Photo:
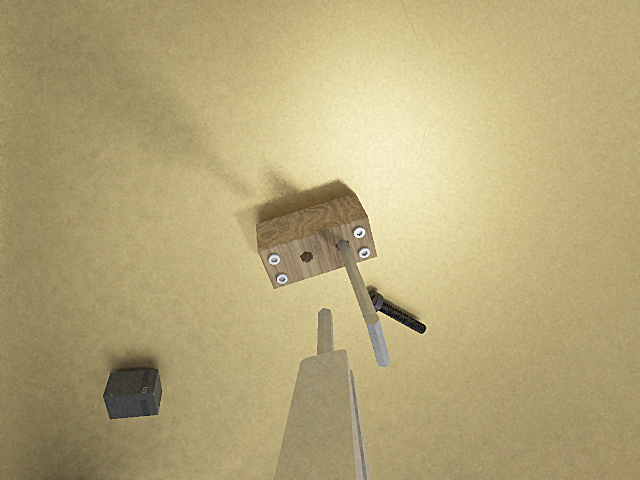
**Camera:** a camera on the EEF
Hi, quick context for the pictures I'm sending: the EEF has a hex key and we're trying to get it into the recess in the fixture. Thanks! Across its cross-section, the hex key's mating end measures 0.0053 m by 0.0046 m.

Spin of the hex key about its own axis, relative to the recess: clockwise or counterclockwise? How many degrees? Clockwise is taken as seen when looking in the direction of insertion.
0°
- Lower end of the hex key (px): (325, 313)
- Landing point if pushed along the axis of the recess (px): (310, 256)
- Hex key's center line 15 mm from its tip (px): (325, 334)
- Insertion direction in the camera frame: [-0.16, -0.52, 0.84]
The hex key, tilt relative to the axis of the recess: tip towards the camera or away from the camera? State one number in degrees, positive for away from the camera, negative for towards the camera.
16
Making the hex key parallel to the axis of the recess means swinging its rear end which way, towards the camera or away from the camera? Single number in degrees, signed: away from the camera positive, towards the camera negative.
16
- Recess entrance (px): (306, 257)
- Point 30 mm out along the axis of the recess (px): (317, 301)
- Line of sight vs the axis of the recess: 35°
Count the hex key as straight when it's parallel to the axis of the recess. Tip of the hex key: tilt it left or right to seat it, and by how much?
Left by 7°
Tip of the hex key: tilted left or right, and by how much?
Right by 7°
